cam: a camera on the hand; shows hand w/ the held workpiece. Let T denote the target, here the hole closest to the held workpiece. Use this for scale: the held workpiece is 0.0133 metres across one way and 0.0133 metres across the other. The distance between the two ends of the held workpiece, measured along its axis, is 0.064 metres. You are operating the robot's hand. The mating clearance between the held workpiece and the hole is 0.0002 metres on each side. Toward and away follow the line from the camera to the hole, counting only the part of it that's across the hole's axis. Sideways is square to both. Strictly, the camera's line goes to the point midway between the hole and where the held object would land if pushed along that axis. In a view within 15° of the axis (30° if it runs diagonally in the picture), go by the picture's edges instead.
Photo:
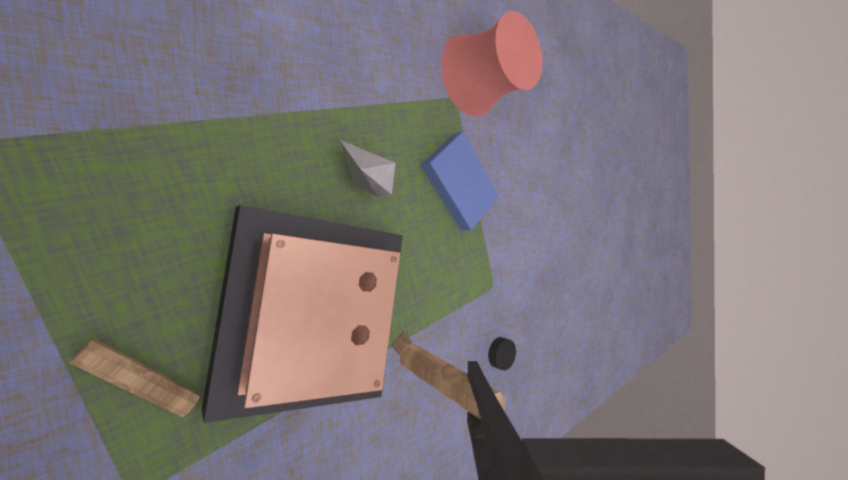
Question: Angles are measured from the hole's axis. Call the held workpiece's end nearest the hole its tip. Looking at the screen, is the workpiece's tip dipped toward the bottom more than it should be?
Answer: No

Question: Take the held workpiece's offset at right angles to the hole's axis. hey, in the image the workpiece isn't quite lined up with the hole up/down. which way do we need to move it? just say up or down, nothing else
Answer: down

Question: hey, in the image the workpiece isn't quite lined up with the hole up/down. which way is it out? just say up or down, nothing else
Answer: up

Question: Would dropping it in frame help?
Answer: Yes
